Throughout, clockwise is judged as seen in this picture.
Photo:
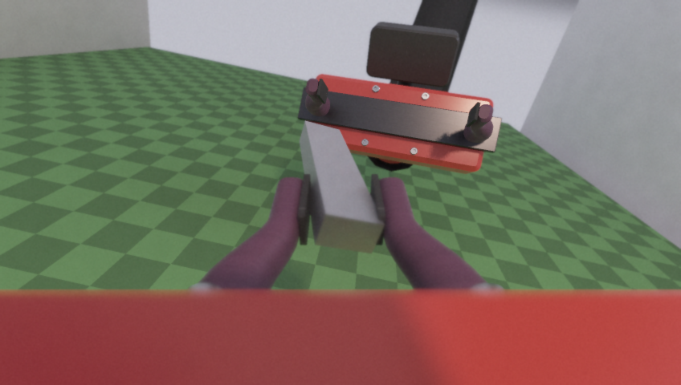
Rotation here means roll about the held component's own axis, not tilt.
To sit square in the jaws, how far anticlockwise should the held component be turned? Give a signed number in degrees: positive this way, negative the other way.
17.9
